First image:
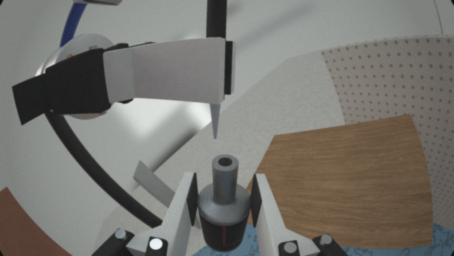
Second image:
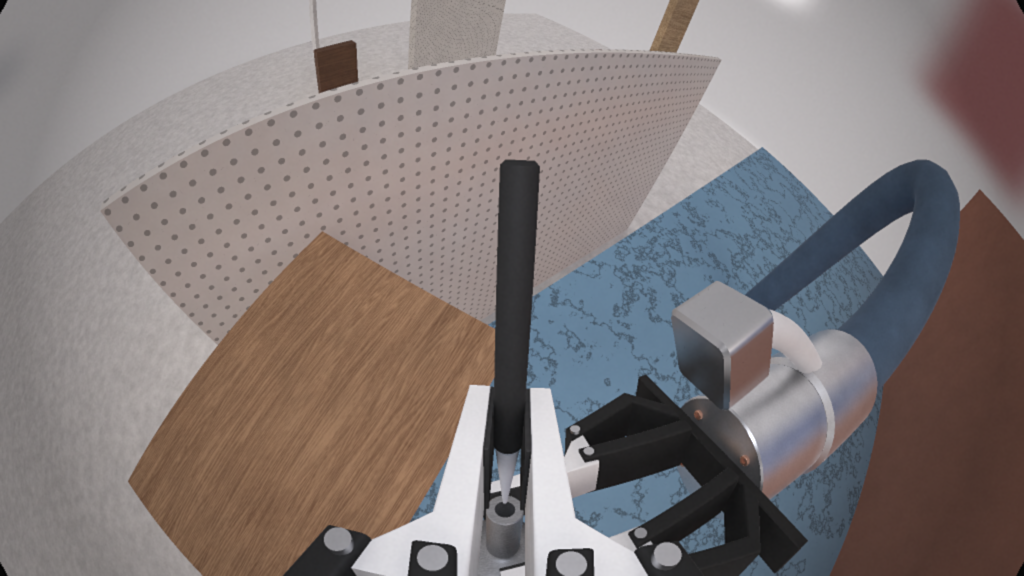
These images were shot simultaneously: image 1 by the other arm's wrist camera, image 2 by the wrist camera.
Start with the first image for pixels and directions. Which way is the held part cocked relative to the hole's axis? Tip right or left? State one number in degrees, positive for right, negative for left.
-0.2

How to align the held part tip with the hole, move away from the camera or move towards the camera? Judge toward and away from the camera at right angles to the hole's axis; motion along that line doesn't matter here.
towards

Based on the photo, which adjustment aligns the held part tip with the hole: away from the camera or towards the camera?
towards
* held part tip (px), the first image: (215,138)
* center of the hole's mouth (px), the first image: (225,161)
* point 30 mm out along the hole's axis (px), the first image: (226,101)
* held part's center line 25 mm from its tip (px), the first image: (215,83)
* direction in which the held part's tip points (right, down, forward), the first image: [-0.03, 0.90, 0.44]
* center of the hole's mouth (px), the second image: (504,509)
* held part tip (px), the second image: (504,501)
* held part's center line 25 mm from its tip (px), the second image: (507,448)
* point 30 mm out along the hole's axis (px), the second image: (508,452)
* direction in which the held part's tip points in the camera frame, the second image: [-0.04, 0.93, 0.35]
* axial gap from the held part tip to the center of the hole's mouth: 12.0 mm
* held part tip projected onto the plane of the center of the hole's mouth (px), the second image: (503,521)
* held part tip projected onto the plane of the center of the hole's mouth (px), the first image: (215,159)
